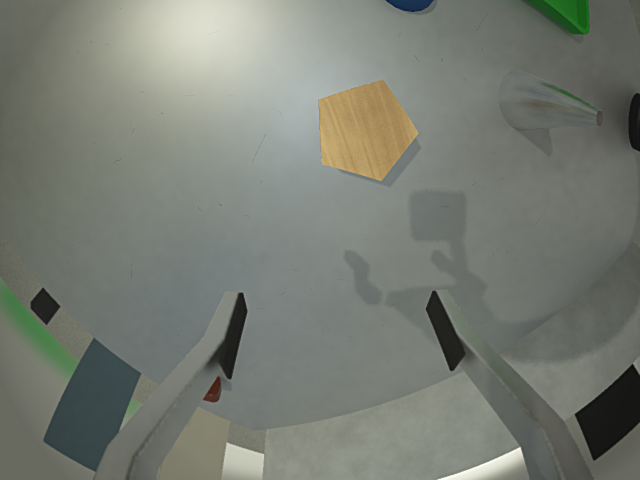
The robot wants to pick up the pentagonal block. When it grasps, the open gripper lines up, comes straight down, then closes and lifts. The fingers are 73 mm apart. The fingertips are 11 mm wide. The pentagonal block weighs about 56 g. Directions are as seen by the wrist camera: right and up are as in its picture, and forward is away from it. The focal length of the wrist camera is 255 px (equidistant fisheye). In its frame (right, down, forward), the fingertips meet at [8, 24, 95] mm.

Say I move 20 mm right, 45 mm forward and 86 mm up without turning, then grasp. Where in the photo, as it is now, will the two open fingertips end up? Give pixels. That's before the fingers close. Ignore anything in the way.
[305, 133] and [423, 140]

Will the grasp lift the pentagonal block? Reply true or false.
false

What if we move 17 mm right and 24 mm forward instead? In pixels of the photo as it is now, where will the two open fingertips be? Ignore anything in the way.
[294, 290] and [438, 287]

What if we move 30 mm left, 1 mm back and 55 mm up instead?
[181, 166] and [357, 161]

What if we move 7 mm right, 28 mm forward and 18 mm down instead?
[275, 322] and [416, 319]
